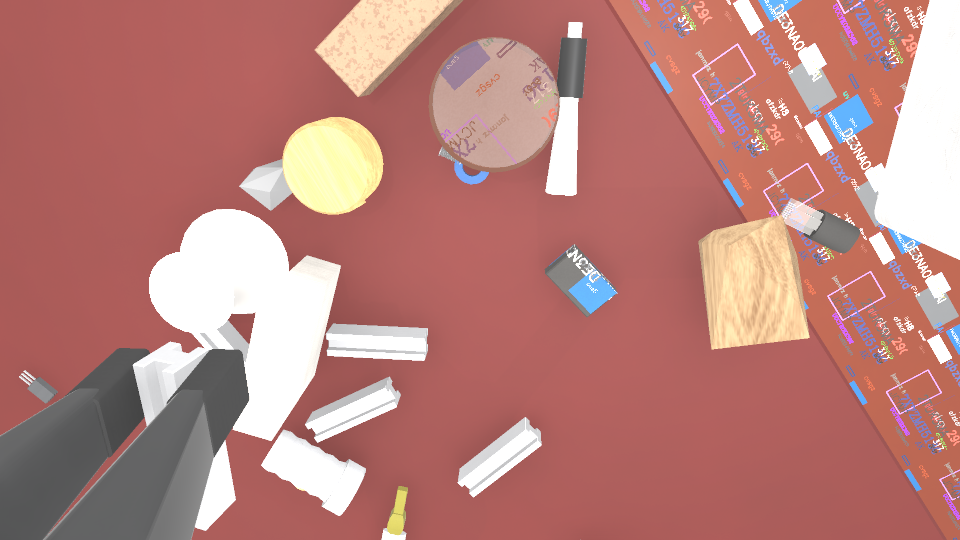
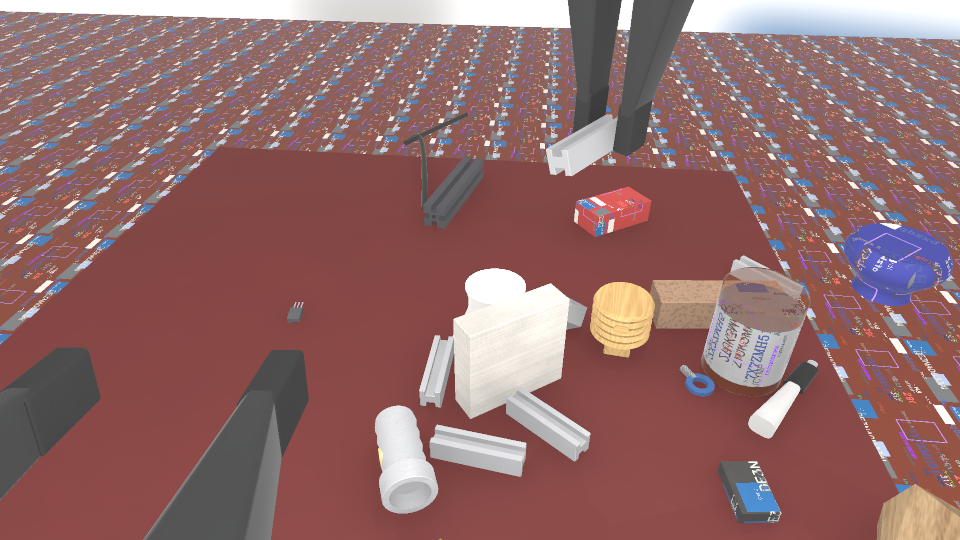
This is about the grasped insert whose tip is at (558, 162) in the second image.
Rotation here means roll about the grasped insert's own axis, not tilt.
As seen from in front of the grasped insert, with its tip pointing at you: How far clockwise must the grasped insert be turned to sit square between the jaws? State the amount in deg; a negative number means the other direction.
17.6
